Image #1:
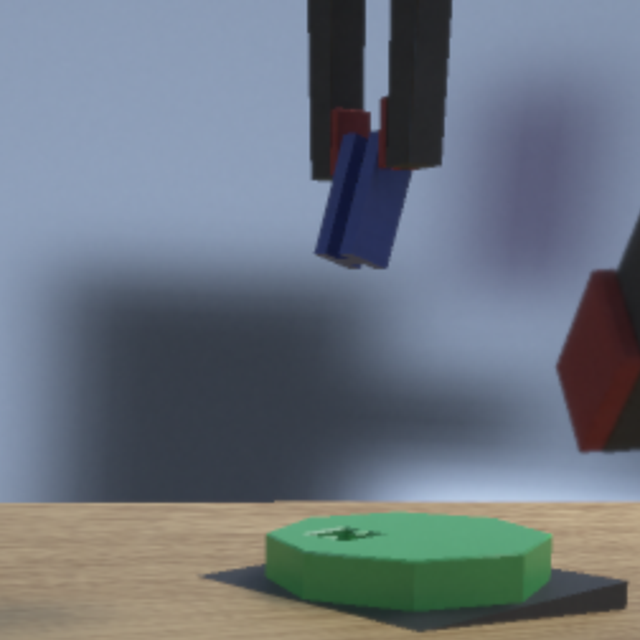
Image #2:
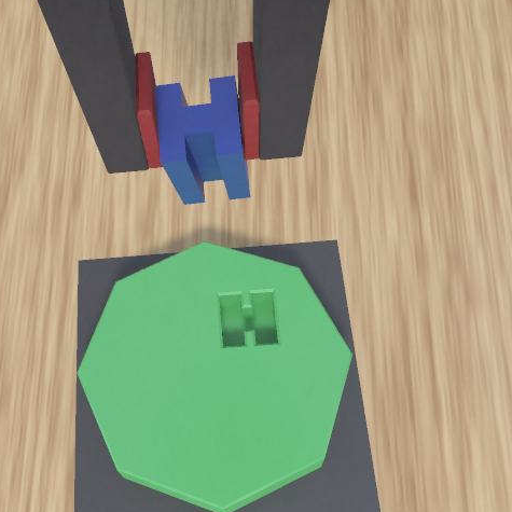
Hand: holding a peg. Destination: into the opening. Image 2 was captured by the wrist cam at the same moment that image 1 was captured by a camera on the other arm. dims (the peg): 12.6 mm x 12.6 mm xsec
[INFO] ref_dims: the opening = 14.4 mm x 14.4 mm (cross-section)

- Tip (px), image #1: (350, 261)
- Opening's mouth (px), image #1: (344, 533)
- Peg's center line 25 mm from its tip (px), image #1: (377, 156)
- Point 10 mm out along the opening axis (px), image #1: (344, 495)
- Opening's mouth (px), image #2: (248, 317)
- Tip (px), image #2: (214, 169)
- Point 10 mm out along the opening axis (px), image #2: (247, 303)
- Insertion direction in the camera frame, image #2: [0.11, 0.46, 0.88]
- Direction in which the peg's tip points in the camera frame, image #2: [0.16, 0.20, 0.97]
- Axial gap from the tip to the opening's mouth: 67.6 mm
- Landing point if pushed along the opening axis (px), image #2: (226, 301)
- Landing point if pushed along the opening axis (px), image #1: (345, 538)
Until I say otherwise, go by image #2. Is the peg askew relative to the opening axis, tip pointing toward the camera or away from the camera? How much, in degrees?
Away, 16°
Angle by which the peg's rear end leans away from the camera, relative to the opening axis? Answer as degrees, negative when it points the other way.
-16
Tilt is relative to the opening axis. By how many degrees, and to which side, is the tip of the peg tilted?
3° to the right
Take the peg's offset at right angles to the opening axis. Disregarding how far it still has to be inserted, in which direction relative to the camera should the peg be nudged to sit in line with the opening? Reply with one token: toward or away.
toward
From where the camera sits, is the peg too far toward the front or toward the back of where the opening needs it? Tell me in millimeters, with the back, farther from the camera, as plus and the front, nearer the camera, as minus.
+4.8 mm
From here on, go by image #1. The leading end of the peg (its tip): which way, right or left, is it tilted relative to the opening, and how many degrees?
Left, 14°
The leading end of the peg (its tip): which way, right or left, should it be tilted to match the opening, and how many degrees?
Right, 14°
